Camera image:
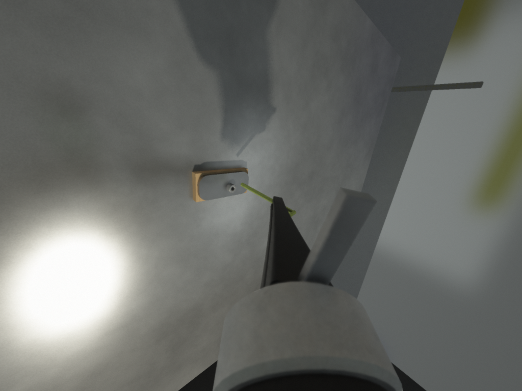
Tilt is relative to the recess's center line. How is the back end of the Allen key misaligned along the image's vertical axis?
Tilted down
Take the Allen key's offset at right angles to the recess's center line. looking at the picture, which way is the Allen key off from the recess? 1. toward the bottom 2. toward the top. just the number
2
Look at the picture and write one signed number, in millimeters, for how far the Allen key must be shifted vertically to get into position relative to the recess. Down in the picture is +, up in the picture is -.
+8.7 mm
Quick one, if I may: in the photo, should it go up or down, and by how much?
Down, 8.7 mm
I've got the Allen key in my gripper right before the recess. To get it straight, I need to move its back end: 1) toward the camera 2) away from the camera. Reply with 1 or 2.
1
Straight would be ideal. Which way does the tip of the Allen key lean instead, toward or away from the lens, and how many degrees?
Toward the lens, 17°
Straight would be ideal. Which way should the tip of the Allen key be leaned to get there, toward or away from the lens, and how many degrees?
Away from the lens, 17°
